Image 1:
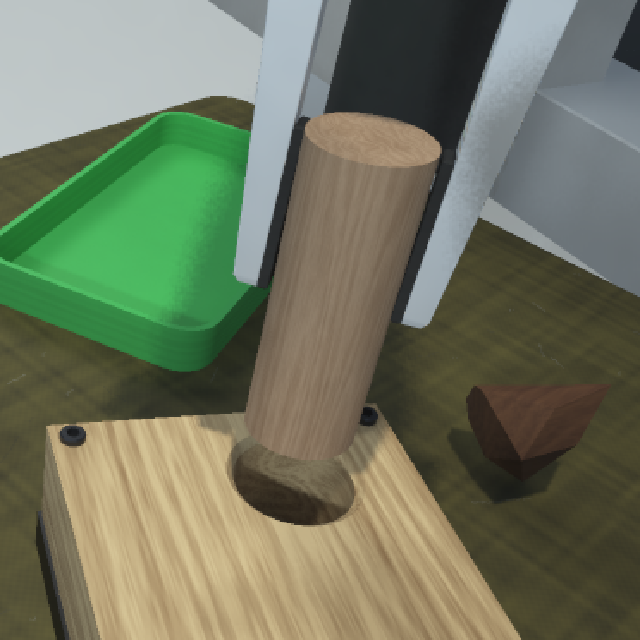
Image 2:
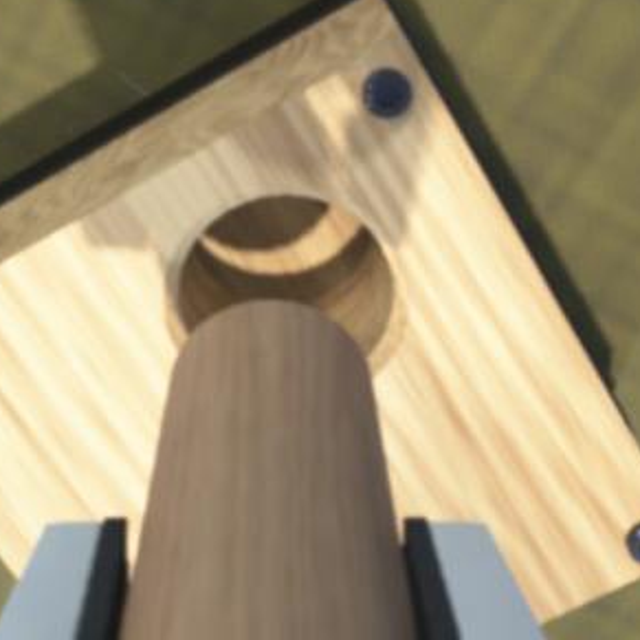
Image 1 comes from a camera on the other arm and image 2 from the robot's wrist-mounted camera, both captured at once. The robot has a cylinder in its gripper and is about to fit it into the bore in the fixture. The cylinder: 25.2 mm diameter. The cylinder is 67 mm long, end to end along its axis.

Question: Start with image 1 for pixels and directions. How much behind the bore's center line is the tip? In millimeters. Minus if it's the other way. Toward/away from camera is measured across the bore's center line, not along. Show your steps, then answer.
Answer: Image 1: tip at (299, 425), bore at (295, 475)
Image 2: tip at (270, 395), bore at (286, 302)
Let g be the gap along the axis, d the offset away from image 1's camera, and s the offset to the right in image 1
s ≈ -2.5 mm
In image 1 it looks 11.3 mm out along the axis: 0.76 g + 0.65 d = 11.3
In image 2 it looks 11.0 mm out along the axis: 0.45 g - 0.89 d + 0.05 s = 11.0
Solving: g = 17.8 mm, d = -3.5 mm
Answer: -3.5

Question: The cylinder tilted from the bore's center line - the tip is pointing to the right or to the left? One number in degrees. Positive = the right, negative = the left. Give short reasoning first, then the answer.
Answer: Tip at (299, 425)
50 mm back along its center line: (350, 222)
If it were straight, that would be at (355, 228)
The difference has a component of 6.2 px to the left
At about 5.2 px/mm, that's 6.2 / 5.2 = 1.2 mm
Its tail end leans asin(1.2 / 50) = 1° that way, so its tip points to the right
Answer: 1

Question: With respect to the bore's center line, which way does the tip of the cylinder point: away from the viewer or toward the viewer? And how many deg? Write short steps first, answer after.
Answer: Tip at (299, 425)
50 mm back along its center line: (350, 222)
If it were straight, that would be at (355, 228)
The difference has a component of 4.7 px away from the viewer
At about 2.41 px/mm, that's 4.7 / 2.41 = 2.0 mm
Its tail end leans asin(2.0 / 50) = 2° that way, so its tip points toward the viewer
Answer: Toward, 2°
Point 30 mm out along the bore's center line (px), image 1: (324, 377)
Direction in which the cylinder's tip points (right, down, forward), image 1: [-0.09, 0.75, 0.66]
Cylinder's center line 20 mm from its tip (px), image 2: (269, 490)
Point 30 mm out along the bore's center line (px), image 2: (295, 425)
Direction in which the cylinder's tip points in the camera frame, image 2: [0.02, -0.25, 0.97]
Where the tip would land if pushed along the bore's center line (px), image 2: (268, 325)
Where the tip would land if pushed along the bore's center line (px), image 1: (282, 481)
